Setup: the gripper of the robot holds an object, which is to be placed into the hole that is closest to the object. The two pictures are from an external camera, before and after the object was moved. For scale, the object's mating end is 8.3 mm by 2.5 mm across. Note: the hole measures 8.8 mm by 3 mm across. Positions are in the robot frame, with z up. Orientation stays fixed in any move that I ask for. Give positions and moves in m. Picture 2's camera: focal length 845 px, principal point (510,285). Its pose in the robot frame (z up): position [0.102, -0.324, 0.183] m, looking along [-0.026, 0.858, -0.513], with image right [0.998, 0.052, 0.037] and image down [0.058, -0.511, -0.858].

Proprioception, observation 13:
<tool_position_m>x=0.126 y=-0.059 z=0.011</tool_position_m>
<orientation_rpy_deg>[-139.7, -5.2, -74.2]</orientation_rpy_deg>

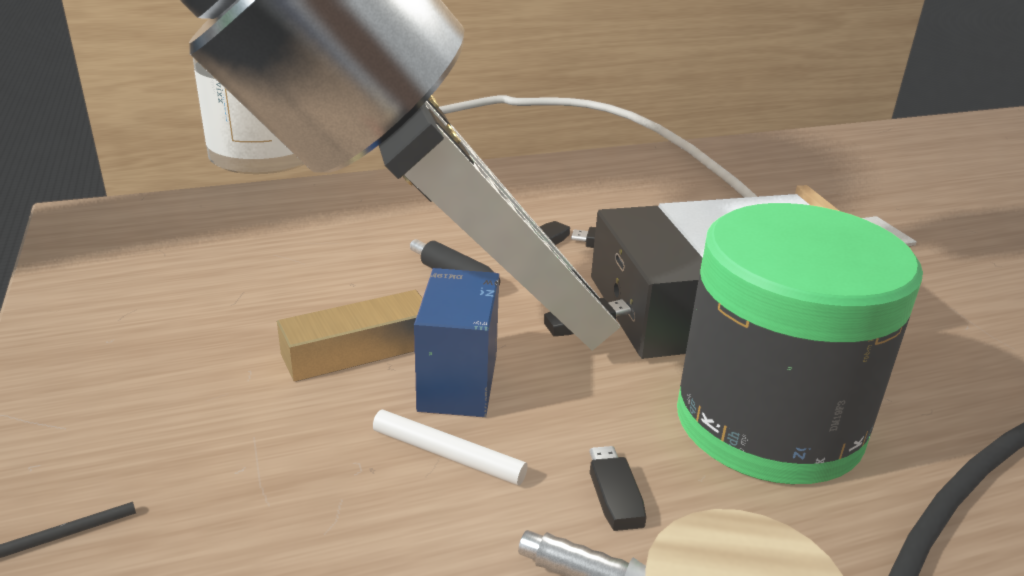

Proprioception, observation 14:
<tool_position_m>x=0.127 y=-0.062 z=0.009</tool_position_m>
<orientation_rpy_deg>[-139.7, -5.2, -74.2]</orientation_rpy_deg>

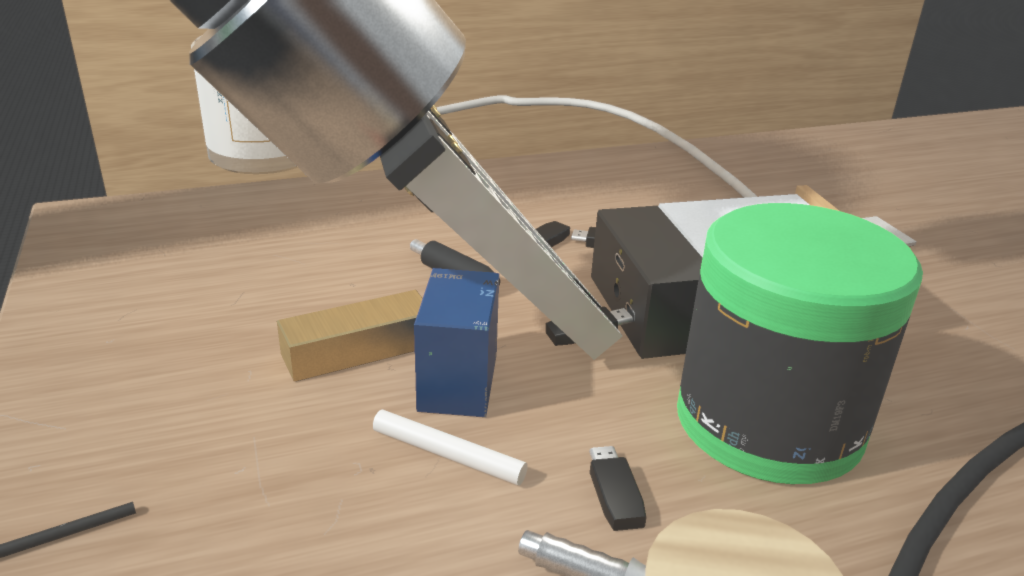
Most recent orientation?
[-139.7, -5.2, -74.2]
